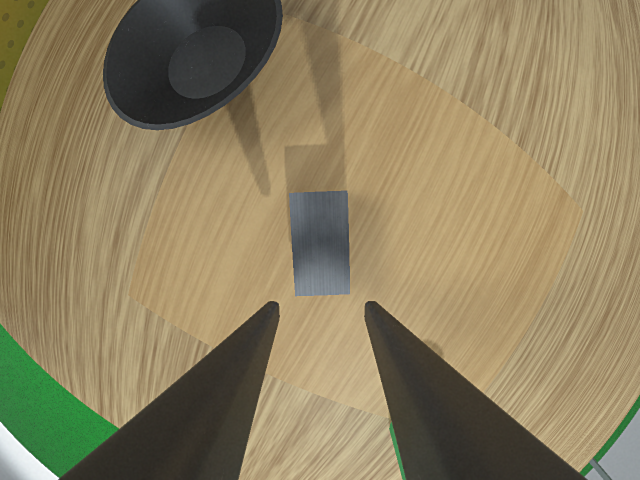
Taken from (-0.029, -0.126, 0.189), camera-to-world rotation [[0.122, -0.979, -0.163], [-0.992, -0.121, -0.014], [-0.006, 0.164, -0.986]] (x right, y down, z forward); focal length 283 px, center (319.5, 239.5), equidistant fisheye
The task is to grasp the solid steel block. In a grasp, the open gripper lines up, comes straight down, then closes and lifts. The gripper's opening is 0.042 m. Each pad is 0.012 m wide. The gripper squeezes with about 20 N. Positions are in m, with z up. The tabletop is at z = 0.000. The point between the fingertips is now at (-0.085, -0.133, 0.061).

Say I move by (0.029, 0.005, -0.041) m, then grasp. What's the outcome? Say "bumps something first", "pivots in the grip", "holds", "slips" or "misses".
holds

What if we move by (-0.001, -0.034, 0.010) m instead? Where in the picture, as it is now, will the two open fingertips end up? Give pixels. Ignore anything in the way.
(348, 330) and (432, 325)

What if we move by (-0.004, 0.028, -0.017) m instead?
(235, 297) and (309, 299)

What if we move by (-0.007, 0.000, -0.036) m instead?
(286, 297) and (354, 297)

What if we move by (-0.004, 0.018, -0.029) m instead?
(256, 293) and (327, 294)

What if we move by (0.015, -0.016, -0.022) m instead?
(315, 272) and (390, 271)

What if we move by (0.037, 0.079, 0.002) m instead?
(139, 220) and (209, 218)

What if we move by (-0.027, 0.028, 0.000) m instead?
(226, 346) and (303, 350)

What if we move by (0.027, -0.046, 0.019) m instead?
(390, 282) and (477, 278)
